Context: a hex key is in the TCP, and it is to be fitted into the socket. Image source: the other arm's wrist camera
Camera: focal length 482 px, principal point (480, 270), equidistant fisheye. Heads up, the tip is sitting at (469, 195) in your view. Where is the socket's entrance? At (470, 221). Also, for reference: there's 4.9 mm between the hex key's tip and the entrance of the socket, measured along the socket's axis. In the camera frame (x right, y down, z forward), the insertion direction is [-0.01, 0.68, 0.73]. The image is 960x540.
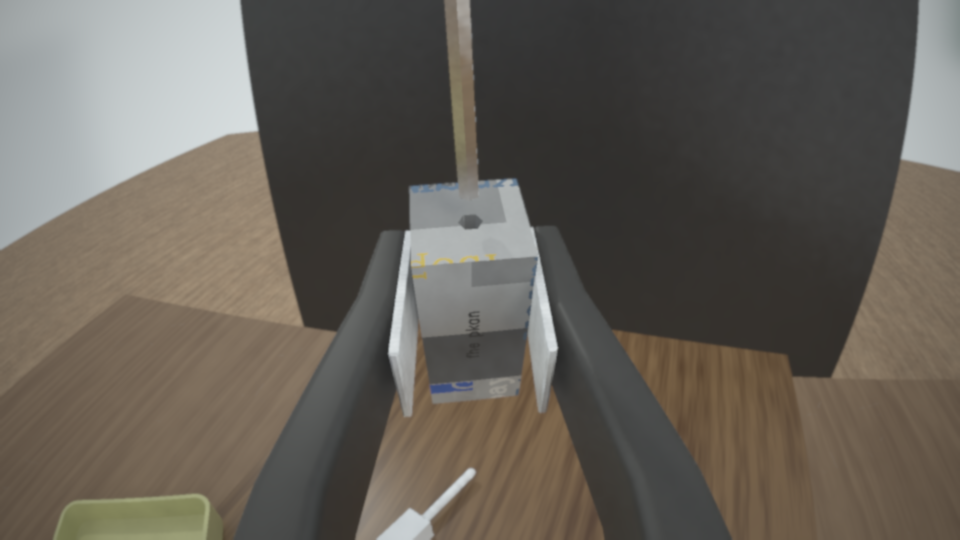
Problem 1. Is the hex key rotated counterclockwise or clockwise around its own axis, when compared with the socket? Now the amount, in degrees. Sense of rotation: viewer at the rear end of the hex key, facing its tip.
24° counterclockwise

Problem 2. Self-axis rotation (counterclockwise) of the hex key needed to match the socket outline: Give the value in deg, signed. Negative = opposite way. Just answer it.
-24

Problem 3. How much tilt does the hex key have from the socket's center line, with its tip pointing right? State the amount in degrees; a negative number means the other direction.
2

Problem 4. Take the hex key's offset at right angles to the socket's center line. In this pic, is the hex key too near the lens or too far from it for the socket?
Too far

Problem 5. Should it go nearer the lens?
Yes

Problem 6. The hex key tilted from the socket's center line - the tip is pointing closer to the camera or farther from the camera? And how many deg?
2° closer

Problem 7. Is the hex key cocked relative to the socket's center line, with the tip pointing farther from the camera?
No
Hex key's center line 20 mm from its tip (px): (462, 92)
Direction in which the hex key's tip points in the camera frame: [0.04, 0.70, 0.71]
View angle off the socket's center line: 48°
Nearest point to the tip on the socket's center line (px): (470, 201)
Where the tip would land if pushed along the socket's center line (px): (469, 216)
